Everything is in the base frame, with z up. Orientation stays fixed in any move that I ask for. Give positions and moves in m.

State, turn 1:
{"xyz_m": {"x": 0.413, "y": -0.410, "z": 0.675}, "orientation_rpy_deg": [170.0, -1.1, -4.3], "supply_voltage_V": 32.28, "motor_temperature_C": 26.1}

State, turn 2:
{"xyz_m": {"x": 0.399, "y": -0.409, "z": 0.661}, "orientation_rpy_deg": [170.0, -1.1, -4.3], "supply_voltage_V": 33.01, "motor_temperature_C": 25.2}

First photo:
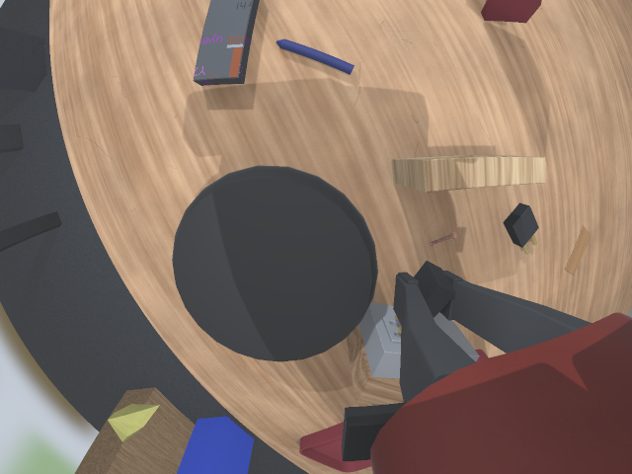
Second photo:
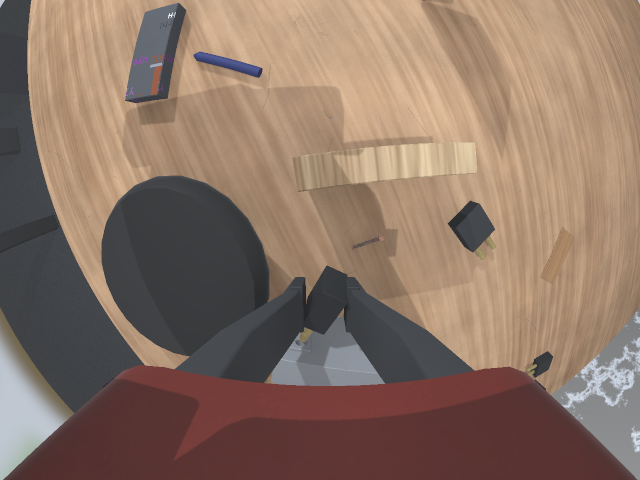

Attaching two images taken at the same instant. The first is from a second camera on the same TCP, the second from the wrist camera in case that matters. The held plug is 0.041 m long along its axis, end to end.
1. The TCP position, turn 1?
{"x": 0.413, "y": -0.410, "z": 0.675}

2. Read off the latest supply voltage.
33.01 V
